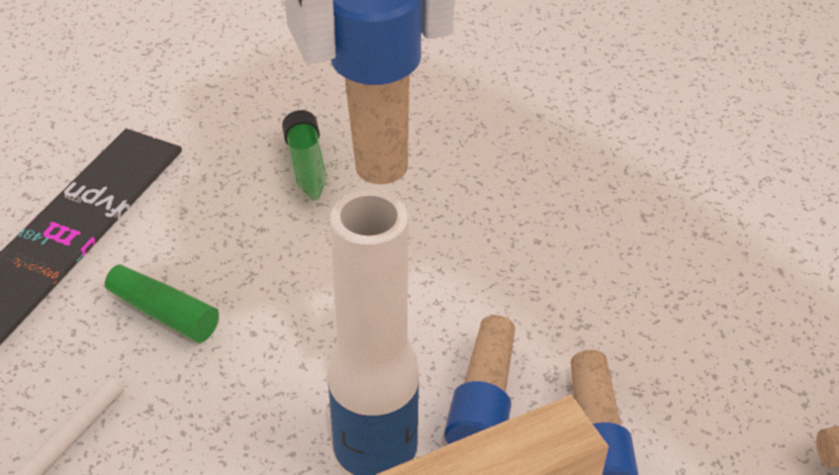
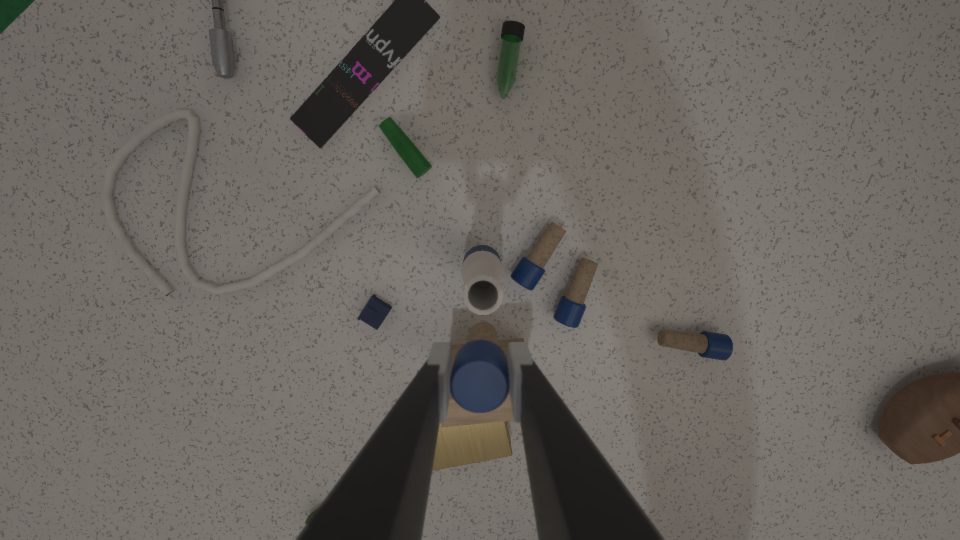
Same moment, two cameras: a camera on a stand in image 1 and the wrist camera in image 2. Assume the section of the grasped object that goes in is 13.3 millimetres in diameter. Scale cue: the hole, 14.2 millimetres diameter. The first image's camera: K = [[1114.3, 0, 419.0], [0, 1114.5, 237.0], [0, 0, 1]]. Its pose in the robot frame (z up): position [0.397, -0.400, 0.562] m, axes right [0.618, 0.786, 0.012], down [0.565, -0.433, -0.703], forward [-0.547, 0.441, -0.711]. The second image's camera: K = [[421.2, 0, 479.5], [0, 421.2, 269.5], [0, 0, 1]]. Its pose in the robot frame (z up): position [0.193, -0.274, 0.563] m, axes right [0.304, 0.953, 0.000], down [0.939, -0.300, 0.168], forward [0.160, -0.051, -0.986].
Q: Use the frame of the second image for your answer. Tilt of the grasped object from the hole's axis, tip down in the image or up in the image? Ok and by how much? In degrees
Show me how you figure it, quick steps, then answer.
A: Tip at [483, 335]
30 mm back along its center line: [480, 364]
If it were straight, that would be at [483, 363]
The difference has a component of 1.2 px down in the image
At about 2.76 px/mm, that's 1.2 / 2.76 = 0.4 mm
Its back end leans asin(0.4 / 30) = 1° that way, so its tip points up in the image
Answer: up, 1°

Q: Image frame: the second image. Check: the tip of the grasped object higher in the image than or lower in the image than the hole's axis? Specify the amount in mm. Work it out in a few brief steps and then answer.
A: Tip at [483, 335], hole at [483, 295]
Gap along the axis ≈ 25.5 mm
Pushed straight in, it lands at [482, 318]
Its miss has a component of 22.7 px down in the image
Scale that way ≈ 2.06 px/mm
Offset = 22.7 / 2.06 = 11.0 mm
Answer: lower, 11.0 mm

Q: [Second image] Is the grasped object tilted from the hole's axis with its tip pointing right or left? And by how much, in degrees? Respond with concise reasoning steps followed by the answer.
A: Tip at [483, 335]
30 mm back along its center line: [480, 364]
If it were straight, that would be at [483, 363]
The difference has a component of 2.8 px left
At about 2.91 px/mm, that's 2.8 / 2.91 = 1.0 mm
Its back end leans asin(1.0 / 30) = 2° that way, so its tip points right
Answer: right, 2°

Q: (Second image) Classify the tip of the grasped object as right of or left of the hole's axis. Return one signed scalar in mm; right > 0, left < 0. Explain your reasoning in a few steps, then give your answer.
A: Tip at [483, 335], hole at [483, 295]
Gap along the axis ≈ 25.5 mm
Pushed straight in, it lands at [482, 318]
Its miss has a component of 0.3 px left
Scale that way ≈ 2.12 px/mm
Offset = 0.3 / 2.12 = 0.1 mm
Answer: -0.1

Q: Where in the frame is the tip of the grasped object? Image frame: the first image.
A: [381, 166]

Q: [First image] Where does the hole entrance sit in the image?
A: [368, 215]

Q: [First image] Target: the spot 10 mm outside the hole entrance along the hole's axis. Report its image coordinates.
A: [368, 185]

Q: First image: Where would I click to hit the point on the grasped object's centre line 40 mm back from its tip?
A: [374, 17]

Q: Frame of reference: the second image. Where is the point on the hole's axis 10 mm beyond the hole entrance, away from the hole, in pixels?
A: [483, 300]

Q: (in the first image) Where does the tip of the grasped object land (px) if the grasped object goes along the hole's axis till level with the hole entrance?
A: [382, 245]

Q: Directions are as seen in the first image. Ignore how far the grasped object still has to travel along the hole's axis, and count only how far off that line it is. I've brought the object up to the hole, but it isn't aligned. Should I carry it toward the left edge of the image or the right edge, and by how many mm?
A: The left edge, 3.2 mm

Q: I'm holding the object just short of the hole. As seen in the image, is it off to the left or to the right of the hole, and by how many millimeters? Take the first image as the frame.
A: To the right, 3.2 mm

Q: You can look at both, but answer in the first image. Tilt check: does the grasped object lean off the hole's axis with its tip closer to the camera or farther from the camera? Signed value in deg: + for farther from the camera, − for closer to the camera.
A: 1

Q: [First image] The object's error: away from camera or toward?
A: Toward the camera.

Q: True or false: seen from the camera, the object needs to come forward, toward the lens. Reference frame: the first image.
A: False
